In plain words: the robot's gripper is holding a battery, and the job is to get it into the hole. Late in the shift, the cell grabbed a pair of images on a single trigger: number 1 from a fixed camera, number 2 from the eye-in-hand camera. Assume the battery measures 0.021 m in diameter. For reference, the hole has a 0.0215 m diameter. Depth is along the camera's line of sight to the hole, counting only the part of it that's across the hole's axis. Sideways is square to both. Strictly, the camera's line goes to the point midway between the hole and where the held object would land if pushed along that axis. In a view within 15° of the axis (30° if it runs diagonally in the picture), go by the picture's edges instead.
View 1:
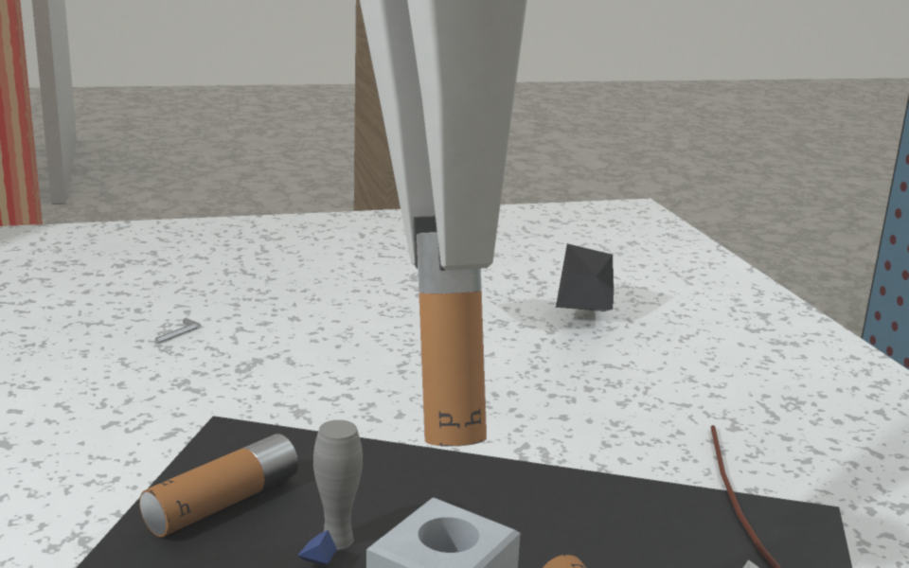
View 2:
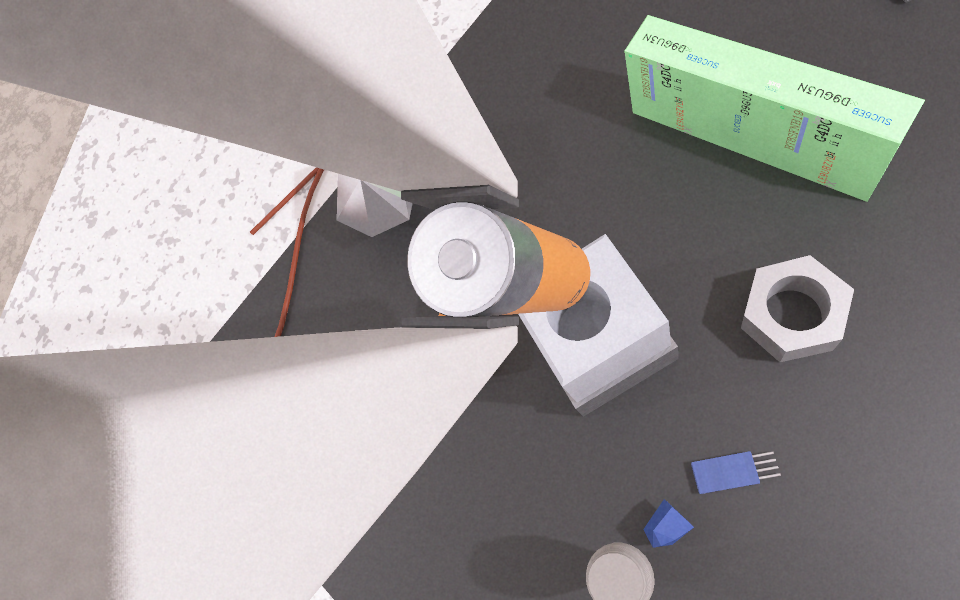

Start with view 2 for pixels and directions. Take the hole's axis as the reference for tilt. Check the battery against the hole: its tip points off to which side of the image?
Right
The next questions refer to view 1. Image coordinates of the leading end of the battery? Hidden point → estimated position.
[455, 440]
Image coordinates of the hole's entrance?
[448, 534]
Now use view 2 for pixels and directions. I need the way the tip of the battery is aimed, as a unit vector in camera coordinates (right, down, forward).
[0.35, 0.00, 0.94]
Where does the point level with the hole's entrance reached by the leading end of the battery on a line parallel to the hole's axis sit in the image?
[574, 311]
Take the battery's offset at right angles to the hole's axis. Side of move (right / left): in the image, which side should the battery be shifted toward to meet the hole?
Right
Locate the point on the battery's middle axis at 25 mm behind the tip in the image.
[528, 269]
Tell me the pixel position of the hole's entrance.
[578, 309]
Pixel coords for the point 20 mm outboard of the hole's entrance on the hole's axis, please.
[567, 290]
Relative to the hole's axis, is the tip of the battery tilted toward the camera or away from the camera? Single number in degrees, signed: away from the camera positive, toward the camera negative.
+15
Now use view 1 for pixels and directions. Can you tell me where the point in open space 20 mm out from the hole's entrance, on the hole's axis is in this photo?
[451, 484]
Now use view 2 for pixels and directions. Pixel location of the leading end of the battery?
[553, 273]
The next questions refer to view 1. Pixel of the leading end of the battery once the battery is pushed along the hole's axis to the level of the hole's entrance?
[451, 532]
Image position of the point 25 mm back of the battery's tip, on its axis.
[453, 366]
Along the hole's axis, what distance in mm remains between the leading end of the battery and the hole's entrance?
37 mm
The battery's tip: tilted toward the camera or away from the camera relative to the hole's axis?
toward
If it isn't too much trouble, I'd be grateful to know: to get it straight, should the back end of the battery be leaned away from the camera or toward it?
Toward
